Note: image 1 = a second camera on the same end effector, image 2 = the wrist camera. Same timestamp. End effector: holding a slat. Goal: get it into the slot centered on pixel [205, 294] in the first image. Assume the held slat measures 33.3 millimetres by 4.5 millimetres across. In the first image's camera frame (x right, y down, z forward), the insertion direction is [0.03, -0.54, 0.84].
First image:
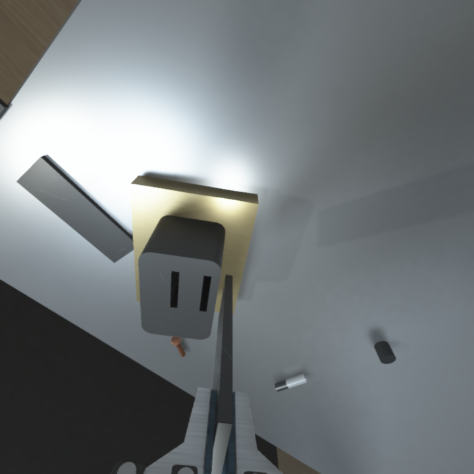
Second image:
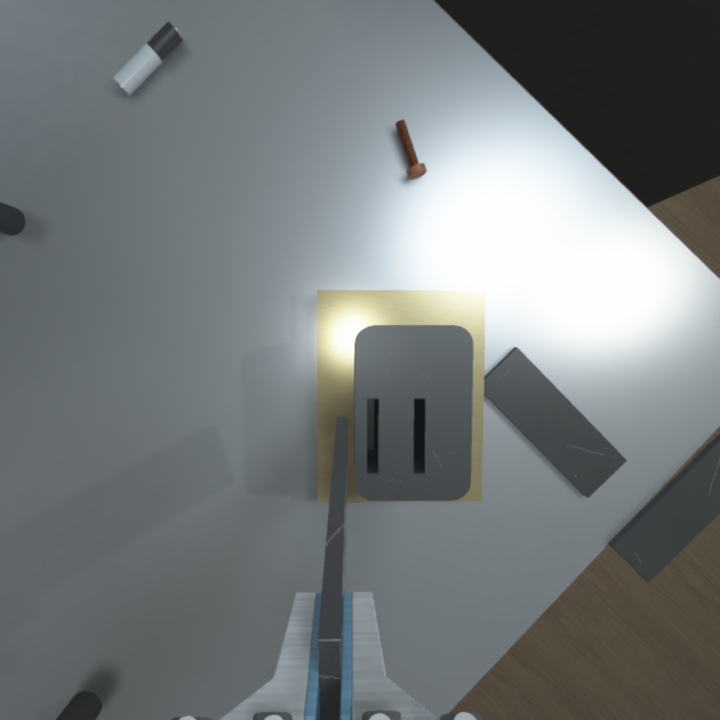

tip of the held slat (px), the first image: (225, 297)
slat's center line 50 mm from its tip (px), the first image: (222, 351)
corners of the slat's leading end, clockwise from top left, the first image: (225, 274), (232, 275), (224, 319), (218, 318)
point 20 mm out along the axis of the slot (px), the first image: (201, 317)
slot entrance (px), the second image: (372, 436)
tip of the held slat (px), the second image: (342, 451)
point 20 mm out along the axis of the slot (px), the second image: (375, 448)
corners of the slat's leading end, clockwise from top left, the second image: (336, 416), (347, 416), (347, 483), (337, 483)
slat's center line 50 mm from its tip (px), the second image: (338, 533)
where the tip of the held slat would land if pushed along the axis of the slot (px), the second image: (342, 447)
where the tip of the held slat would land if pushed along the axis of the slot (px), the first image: (225, 291)

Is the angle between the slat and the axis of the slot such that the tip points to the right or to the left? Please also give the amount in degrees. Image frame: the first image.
0°

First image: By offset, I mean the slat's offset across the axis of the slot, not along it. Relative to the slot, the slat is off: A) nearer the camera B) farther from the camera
A

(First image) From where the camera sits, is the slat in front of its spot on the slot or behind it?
in front

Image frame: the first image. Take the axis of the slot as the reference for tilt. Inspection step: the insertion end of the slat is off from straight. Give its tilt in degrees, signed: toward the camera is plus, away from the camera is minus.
-15°

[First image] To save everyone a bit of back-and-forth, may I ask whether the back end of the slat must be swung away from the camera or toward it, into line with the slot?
Away

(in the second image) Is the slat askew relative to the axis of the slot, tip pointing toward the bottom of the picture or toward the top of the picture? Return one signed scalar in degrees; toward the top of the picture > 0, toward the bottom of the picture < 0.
15

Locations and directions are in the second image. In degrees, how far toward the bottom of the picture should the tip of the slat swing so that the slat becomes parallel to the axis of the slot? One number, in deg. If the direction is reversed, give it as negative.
15
